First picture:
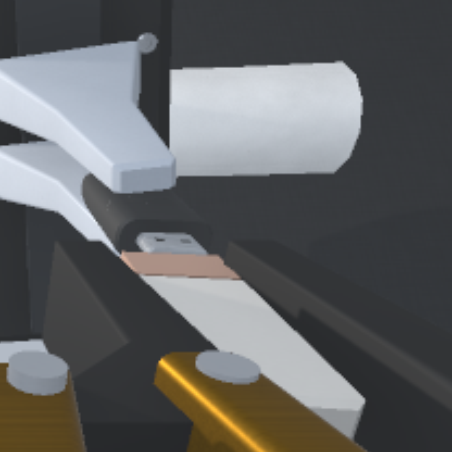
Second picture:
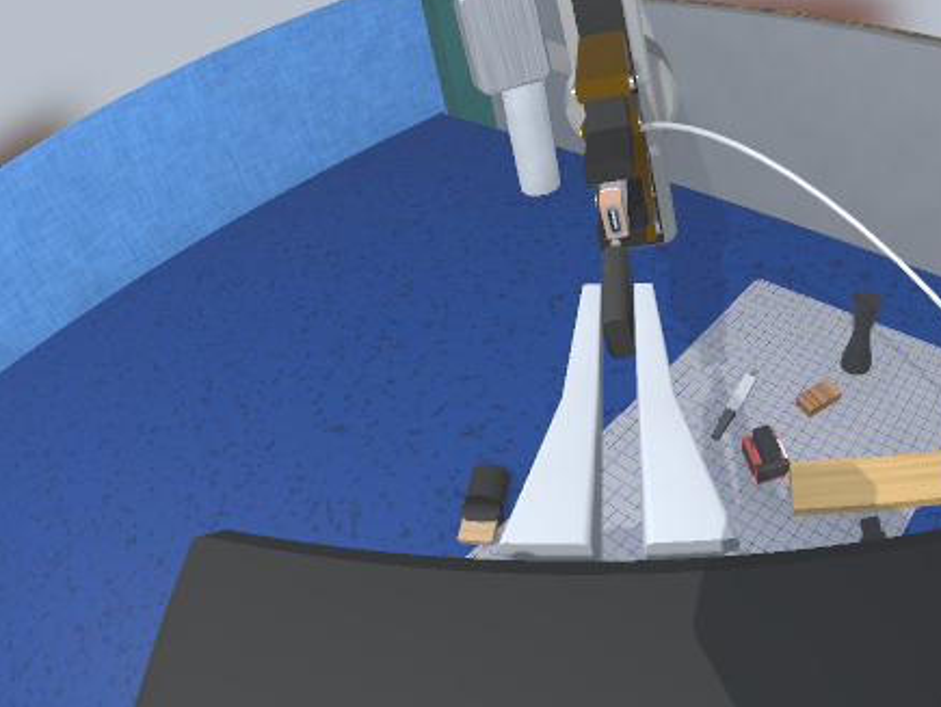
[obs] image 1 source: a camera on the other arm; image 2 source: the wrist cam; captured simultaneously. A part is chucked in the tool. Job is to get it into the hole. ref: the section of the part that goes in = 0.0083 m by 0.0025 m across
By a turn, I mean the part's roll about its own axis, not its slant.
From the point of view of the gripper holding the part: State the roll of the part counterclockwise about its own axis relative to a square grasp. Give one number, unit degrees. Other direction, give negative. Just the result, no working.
9
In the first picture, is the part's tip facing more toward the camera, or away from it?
Toward
